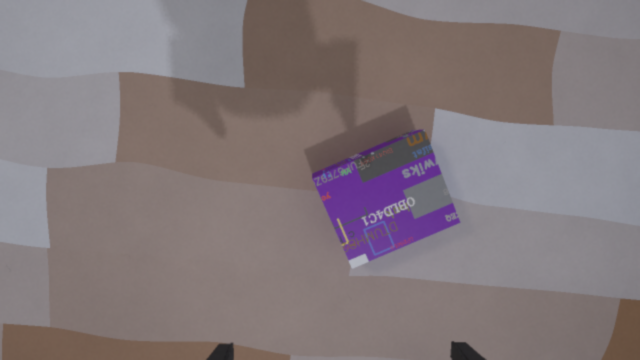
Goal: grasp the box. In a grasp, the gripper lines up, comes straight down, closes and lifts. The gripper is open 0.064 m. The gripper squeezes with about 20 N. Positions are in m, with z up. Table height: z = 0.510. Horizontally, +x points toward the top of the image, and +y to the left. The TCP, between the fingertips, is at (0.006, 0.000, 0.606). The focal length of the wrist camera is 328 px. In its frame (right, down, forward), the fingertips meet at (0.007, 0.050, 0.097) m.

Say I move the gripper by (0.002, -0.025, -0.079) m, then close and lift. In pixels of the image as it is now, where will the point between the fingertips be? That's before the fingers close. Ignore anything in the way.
(375, 248)

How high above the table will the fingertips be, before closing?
0.017 m

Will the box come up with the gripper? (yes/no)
no

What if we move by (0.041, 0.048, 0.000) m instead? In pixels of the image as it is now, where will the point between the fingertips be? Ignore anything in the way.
(169, 214)

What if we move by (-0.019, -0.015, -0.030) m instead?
(373, 344)

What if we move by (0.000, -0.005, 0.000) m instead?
(358, 349)

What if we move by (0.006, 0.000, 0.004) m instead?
(344, 339)

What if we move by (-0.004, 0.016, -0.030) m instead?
(294, 310)

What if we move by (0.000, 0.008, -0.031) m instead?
(314, 298)

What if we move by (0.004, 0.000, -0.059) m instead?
(331, 261)
